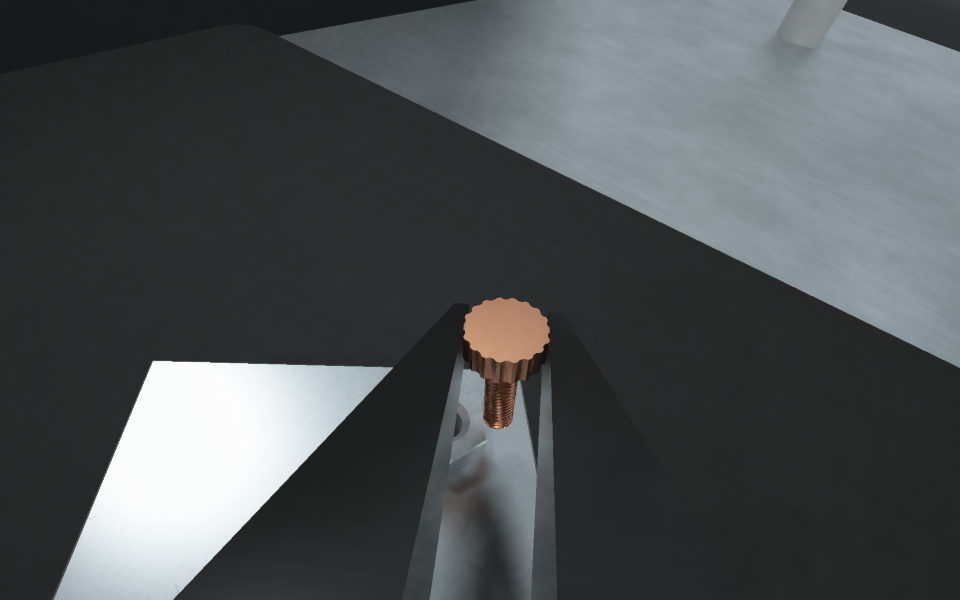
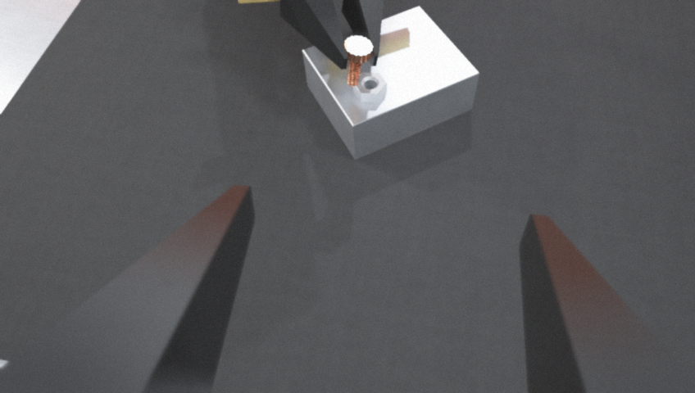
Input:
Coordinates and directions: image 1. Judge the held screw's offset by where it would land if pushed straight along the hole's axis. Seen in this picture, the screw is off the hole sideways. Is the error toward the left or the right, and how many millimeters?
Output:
Toward the right, 9.6 mm
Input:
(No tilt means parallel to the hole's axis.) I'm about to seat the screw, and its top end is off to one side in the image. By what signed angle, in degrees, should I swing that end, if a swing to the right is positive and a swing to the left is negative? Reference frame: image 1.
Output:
9°
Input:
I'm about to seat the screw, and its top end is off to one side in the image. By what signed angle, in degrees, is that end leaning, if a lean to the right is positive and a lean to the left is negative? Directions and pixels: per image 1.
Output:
-9°
